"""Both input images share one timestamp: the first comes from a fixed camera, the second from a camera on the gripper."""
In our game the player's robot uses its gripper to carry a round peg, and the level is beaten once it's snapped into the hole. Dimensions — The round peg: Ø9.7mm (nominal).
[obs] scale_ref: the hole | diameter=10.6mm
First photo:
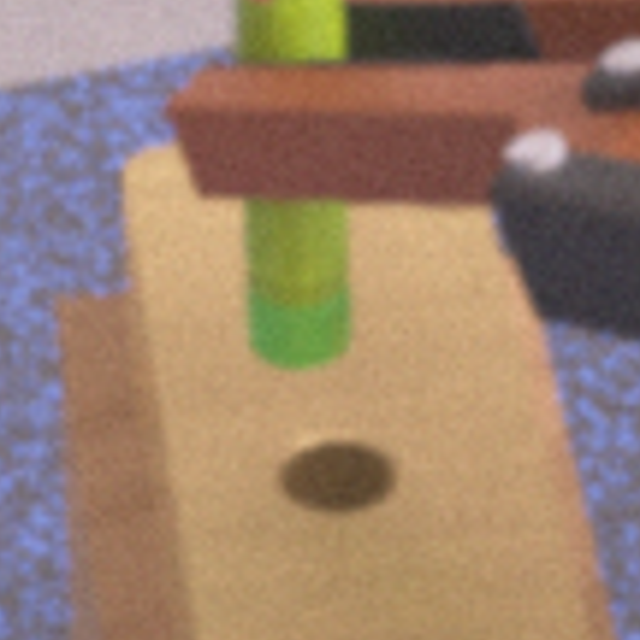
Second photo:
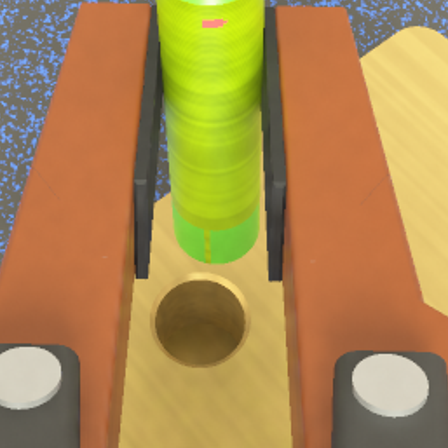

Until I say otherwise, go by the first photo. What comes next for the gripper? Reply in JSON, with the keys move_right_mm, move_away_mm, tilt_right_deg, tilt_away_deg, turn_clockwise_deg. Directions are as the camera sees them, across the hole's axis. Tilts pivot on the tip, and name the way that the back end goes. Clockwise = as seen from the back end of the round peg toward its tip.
{"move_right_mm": 3.3, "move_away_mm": -4.4, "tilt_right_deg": 1, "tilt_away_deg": 1, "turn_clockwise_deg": 0}
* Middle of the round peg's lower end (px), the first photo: (300,341)
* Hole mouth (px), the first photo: (338,471)
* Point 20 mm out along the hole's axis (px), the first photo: (334,303)
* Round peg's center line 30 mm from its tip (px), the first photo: (290,85)
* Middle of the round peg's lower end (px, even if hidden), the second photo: (216,227)
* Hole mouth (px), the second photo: (200,318)
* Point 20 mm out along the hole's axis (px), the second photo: (199,234)
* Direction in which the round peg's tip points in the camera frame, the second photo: [0.02, 0.67, 0.74]
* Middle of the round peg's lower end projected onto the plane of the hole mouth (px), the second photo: (216,278)
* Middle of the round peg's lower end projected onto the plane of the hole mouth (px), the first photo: (302,441)

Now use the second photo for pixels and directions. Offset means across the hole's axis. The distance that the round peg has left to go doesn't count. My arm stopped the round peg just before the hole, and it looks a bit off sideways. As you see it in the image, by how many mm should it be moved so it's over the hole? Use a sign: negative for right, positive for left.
+2 mm

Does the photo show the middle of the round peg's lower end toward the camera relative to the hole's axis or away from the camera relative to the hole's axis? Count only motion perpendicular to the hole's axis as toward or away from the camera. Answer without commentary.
Away

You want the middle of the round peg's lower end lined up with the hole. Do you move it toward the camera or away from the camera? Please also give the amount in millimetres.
Toward, 5 mm
